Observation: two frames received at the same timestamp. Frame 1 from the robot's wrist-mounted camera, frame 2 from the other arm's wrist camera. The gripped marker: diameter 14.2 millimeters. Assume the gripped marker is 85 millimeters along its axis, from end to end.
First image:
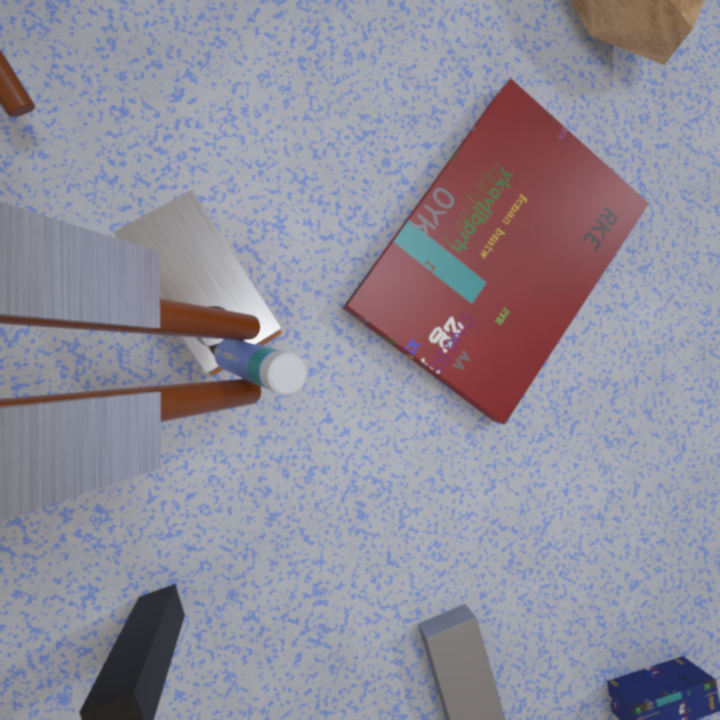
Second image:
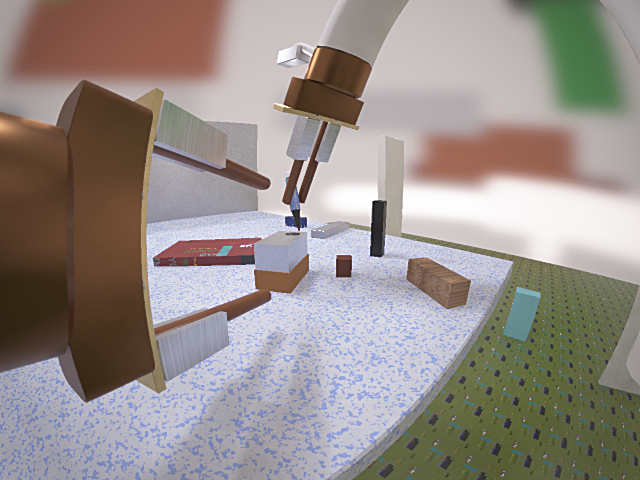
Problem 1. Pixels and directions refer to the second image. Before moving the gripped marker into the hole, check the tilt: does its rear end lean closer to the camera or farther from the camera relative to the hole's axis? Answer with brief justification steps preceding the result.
If it were straight, the gripped marker would be seen about 79° from end-on
It's seen about 101° from end-on
Its rear end leans 101 - 79 = 22° farther from the camera, so its leading end points closer to the camera
Answer: farther
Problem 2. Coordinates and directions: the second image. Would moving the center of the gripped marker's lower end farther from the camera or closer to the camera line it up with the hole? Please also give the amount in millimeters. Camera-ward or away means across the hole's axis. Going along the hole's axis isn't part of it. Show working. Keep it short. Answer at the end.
Leading end at (299, 231), hole at (292, 234)
Gap along the axis ≈ 2.4 mm
Pushed straight in, it lands at (299, 233)
Its miss has a component of 0.7 px farther from the camera
Scale that way ≈ 0.15 px/mm
Offset = 0.7 / 0.15 = 4.7 mm
Answer: closer, 4.7 mm
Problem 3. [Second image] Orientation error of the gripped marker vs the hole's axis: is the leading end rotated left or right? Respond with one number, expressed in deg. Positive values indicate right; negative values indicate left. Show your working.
Leading end at (299, 231)
50 mm back along its center line: (293, 196)
If it were straight, that would be at (298, 193)
The difference has a component of 5.4 px left
At about 0.75 px/mm, that's 5.4 / 0.75 = 7.2 mm
Its rear end leans asin(7.2 / 50) = 8° that way, so its leading end points right
Answer: 8
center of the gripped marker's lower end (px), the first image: (209, 347)
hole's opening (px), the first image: (214, 326)
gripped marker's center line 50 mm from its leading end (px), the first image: (249, 360)
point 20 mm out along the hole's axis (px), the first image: (210, 323)
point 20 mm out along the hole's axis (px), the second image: (292, 219)
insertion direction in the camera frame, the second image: [0.00, 0.97, 0.23]
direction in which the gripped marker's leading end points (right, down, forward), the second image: [0.18, 0.97, -0.15]
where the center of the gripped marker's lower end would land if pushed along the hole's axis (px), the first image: (210, 347)
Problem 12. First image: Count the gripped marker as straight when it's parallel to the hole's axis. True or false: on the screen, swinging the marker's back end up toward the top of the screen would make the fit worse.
False
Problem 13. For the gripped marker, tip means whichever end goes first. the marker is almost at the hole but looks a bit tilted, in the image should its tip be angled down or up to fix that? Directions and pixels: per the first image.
its tip should be angled down.
